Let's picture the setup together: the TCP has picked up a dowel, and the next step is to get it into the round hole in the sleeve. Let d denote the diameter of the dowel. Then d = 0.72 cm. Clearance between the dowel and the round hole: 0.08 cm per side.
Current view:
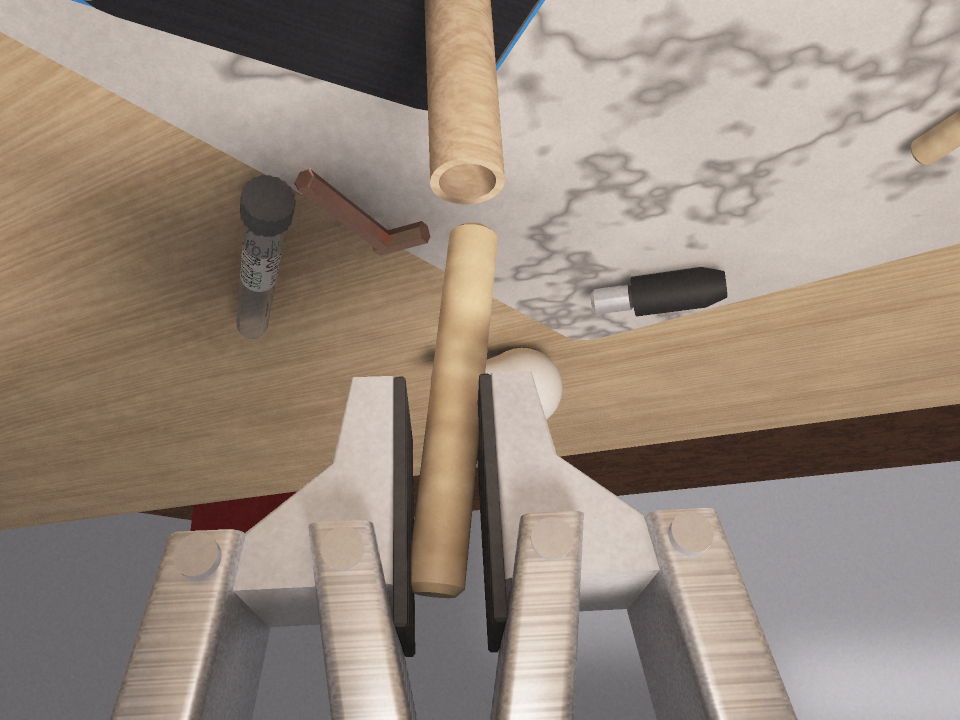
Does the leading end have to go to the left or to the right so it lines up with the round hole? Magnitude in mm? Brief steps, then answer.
Leading end at (474, 232), round hole at (467, 182)
Gap along the axis ≈ 9.7 mm
Pushed straight in, it lands at (471, 178)
Its miss has a component of 3.7 px to the right
Scale that way ≈ 6.53 px/mm
Offset = 3.7 / 6.53 = 0.6 mm
Answer: 0.6 mm left
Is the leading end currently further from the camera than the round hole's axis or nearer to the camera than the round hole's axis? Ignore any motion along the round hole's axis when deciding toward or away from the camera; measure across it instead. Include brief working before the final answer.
Leading end at (474, 232), round hole at (467, 182)
Gap along the axis ≈ 9.7 mm
Pushed straight in, it lands at (471, 178)
Its miss has a component of 3.3 px nearer to the camera
Scale that way ≈ 4.07 px/mm
Offset = 3.3 / 4.07 = 0.8 mm
Answer: nearer
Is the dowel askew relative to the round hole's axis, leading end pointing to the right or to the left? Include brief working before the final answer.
Leading end at (474, 232)
50 mm back along its center line: (436, 580)
If it were straight, that would be at (494, 580)
The difference has a component of 58.2 px to the left
At about 8.23 px/mm, that's 58.2 / 8.23 = 7.1 mm
Its back end leans asin(7.1 / 50) = 8° that way, so its leading end points to the right
Answer: right
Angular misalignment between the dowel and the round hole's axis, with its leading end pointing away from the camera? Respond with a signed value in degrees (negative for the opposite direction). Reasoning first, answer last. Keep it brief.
If it were straight, the dowel would be seen about 56° from end-on
It's seen about 57° from end-on
Its back end leans 57 - 56 = 1° further from the camera, so its leading end points nearer to the camera
Answer: -1
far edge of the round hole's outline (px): (468, 199)
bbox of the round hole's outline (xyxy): [438, 163, 496, 199]
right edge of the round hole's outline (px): (496, 180)
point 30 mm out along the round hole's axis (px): (477, 359)
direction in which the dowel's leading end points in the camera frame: [0.09, -0.91, 0.40]
